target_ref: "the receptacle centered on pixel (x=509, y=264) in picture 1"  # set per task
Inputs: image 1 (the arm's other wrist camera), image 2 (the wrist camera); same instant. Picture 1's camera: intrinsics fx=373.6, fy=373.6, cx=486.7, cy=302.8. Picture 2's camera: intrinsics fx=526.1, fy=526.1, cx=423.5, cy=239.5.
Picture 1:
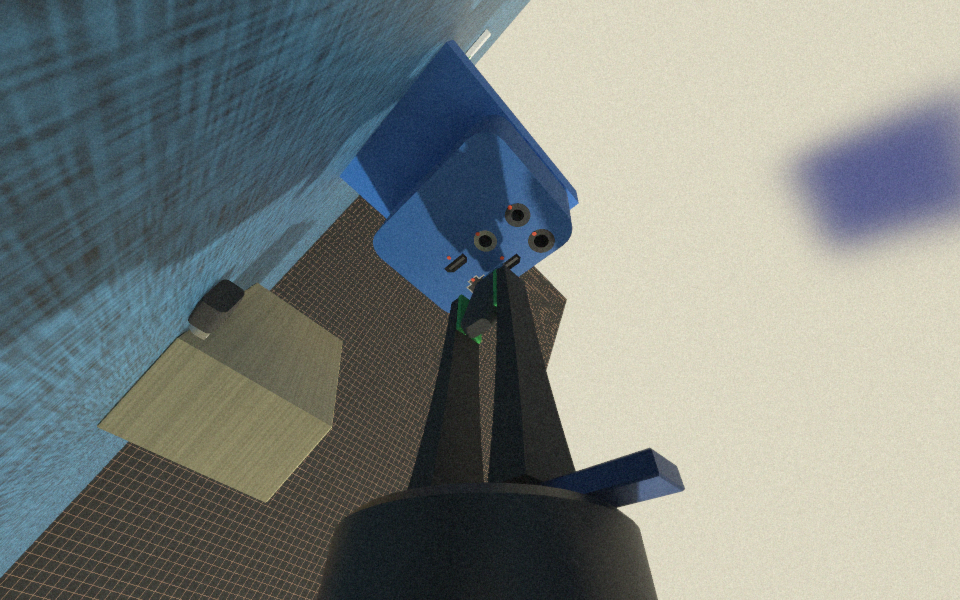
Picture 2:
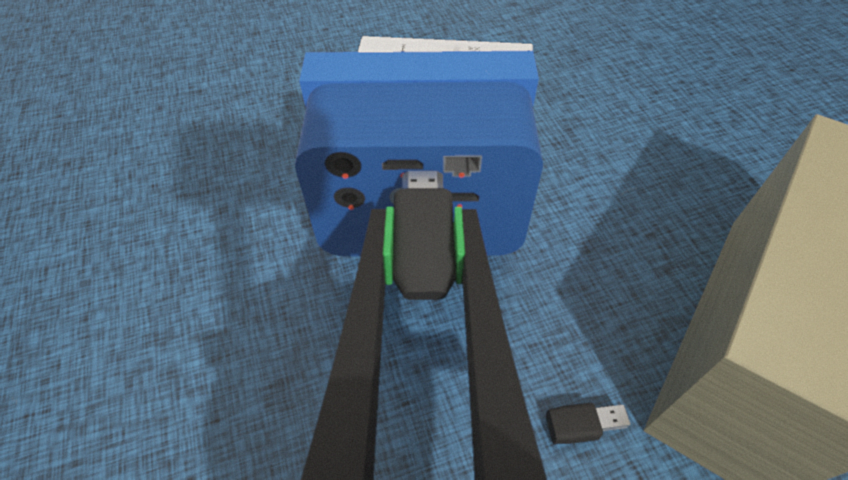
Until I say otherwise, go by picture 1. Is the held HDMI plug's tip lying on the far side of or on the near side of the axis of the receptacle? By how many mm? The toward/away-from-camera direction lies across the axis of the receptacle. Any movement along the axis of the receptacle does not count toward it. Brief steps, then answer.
Picture 1: tip at (495, 272), receptacle at (509, 264)
Picture 2: tip at (422, 174), receptacle at (402, 164)
Let g be the gap along the axis, d the offset away from picture 1's camera, and s the offset to the right in picture 1
s ≈ -6.1 mm
In picture 1 it looks 4.8 mm out along the axis: 0.53 g + 0.85 d + 0.03 s = 4.8
In picture 2 it looks 3.2 mm out along the axis: 0.72 g - 0.49 d - 0.49 s = 3.2
Solving: g = 3.0 mm, d = 4.0 mm
=> 4.0 mm to the far side

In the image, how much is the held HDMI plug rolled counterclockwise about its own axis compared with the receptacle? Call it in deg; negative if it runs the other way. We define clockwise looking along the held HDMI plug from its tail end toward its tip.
-1

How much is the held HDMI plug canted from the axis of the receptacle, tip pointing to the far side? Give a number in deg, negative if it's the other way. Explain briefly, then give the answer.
If it were straight, the held HDMI plug would be seen about 34° from end-on
It's seen about 31° from end-on
Its tail end leans 34 - 31 = 3° to the near side, so its tip points to the far side
=> 3

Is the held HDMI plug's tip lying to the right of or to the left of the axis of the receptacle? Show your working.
Tip at (495, 272), receptacle at (509, 264)
Gap along the axis ≈ 2.9 mm
Pushed straight in, it lands at (496, 269)
Its miss has a component of 11.8 px left
Scale that way ≈ 1.94 px/mm
Offset = 11.8 / 1.94 = 6.1 mm
=> Left
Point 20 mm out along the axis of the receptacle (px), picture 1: (506, 287)
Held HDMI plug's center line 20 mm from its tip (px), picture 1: (489, 293)
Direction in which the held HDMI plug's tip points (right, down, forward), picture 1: [0.18, -0.56, 0.81]
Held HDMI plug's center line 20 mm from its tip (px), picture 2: (423, 222)
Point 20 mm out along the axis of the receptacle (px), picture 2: (401, 208)
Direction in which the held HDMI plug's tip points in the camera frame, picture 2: [-0.02, -0.86, 0.51]
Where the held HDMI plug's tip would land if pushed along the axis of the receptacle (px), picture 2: (422, 168)
